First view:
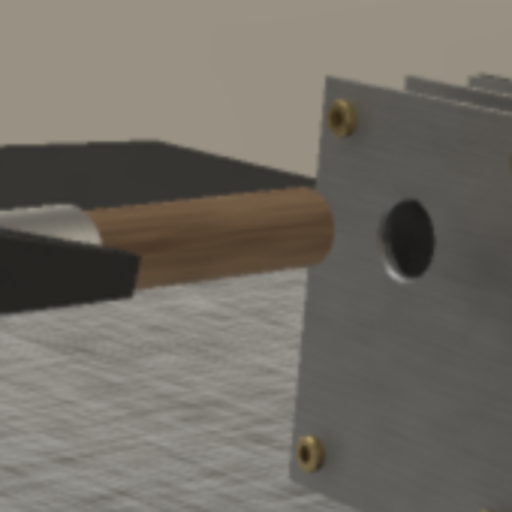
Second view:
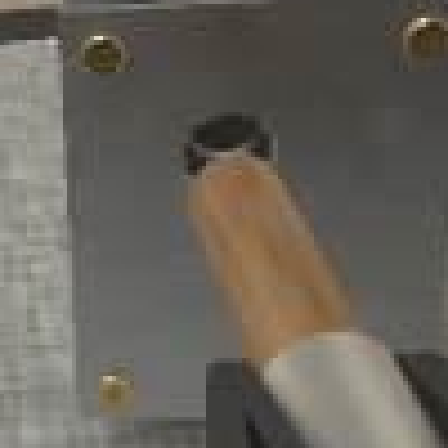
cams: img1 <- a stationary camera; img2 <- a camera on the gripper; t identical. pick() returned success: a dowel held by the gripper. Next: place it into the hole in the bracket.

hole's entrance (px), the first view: [405, 239]

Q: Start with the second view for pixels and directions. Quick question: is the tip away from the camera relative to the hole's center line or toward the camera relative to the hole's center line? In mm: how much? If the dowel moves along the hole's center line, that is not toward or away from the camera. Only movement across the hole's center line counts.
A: 2 mm toward

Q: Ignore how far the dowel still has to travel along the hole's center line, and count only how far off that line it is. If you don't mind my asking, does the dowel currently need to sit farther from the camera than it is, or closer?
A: farther
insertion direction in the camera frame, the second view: [0.14, -0.50, 0.85]
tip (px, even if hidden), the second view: [232, 192]
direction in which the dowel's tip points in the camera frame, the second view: [-0.01, -0.52, 0.85]
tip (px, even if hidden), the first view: [309, 226]
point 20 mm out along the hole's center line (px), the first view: [290, 244]
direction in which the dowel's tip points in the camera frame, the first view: [0.80, -0.10, 0.60]
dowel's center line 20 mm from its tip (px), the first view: [202, 239]

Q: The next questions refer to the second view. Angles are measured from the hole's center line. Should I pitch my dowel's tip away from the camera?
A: Yes.

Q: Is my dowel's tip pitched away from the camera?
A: No.
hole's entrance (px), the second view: [228, 157]
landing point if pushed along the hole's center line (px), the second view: [225, 140]

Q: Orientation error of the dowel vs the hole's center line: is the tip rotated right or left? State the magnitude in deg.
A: 8° left

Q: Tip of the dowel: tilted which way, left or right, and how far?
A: 8° to the left
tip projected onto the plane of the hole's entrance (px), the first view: [405, 222]
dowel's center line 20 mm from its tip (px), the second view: [269, 273]
